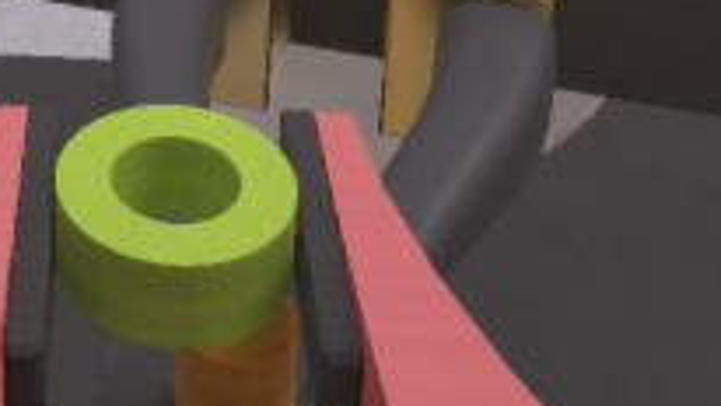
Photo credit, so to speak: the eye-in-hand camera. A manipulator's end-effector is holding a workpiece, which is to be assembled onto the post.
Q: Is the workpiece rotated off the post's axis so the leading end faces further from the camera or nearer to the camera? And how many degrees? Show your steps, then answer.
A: If it were straight, the workpiece would be seen about 47° from end-on
It's seen about 49° from end-on
Its tail end leans 49 - 47 = 2° further from the camera, so its leading end points nearer to the camera
So: nearer, 2°

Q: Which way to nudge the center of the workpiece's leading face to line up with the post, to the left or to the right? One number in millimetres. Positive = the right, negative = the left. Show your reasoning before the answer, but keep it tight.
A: Leading end at (172, 260), post at (237, 308)
Gap along the axis ≈ 4.0 mm
Pushed straight on, it lands at (171, 307)
Its miss has a component of 65.5 px to the left
Scale that way ≈ 14.96 px/mm
Offset = 65.5 / 14.96 = 4.4 mm
So: 4.4

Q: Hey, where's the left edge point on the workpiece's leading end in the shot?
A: (56, 249)

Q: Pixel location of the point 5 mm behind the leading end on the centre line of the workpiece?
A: (174, 196)

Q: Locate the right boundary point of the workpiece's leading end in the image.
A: (291, 271)

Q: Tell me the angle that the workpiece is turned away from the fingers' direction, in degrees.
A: 92°

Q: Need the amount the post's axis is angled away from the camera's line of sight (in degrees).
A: 46°

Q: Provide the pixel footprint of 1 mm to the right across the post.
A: 15.0
